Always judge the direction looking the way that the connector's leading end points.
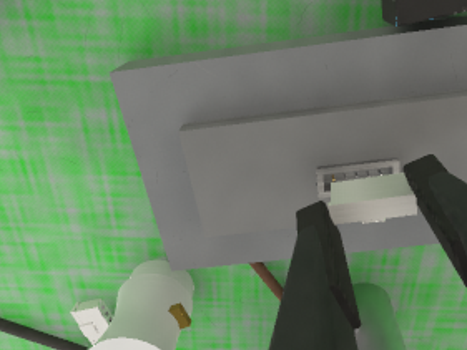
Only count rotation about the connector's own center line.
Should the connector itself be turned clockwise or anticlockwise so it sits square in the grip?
Anticlockwise

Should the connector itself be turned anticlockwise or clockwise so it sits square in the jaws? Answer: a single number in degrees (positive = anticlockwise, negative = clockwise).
13.9
